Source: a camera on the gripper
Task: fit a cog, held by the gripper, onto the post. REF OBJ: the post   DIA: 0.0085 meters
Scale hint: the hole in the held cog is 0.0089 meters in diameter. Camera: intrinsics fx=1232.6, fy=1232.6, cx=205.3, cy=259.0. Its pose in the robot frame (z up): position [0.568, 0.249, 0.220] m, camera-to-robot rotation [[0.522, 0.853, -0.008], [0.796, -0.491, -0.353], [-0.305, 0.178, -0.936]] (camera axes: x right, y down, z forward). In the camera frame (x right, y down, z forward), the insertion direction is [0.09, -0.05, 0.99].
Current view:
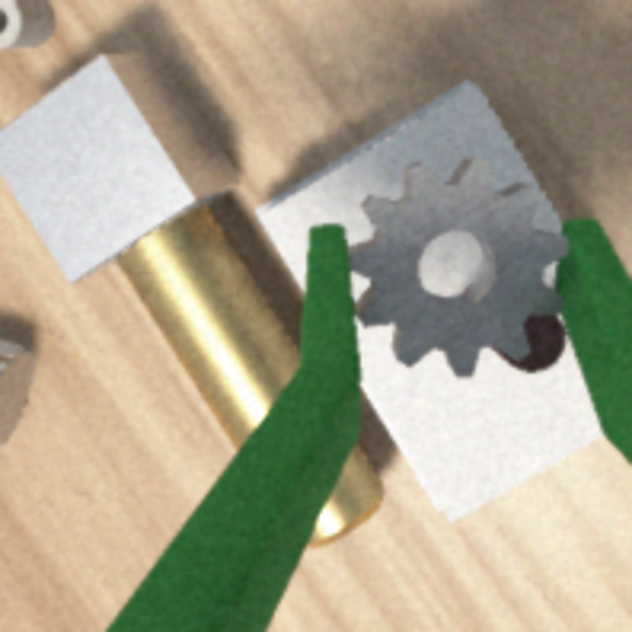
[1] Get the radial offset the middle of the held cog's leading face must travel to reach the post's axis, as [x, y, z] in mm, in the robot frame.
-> [13.9, 3.8, -1.0]
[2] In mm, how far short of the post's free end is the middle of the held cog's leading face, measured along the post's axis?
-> Can't tell exactly when looking along the axis: roughly 0 to 5 mm. A side view would help.
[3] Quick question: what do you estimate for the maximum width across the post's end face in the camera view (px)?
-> 69 px
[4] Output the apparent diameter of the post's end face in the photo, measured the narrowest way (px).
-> 67 px
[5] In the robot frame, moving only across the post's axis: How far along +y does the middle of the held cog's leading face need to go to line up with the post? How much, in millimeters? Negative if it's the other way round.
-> 3.8
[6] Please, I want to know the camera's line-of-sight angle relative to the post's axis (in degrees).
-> 11°
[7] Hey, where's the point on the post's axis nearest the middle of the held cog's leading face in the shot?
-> (532, 339)
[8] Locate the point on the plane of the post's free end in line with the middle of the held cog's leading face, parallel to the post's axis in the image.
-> (446, 260)
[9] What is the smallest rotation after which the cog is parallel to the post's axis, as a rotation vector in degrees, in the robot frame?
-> [-1, -2, 1]
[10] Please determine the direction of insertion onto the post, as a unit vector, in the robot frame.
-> [0.00, -0.26, -0.97]
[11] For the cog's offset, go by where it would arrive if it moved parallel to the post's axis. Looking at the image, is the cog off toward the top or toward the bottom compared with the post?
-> It's off toward the top of the image.
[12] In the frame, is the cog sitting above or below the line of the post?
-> Above
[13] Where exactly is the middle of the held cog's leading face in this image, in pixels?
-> (447, 261)
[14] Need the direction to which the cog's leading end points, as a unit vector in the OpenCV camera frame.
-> [0.08, -0.09, 0.99]
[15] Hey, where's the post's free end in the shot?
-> (531, 339)
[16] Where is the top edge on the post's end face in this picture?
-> (532, 305)
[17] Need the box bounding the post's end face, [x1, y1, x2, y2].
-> [497, 305, 566, 372]
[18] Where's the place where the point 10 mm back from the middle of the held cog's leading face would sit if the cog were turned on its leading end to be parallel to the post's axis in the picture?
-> (456, 265)
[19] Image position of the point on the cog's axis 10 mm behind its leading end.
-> (457, 268)
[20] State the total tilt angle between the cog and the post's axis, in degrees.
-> 2°
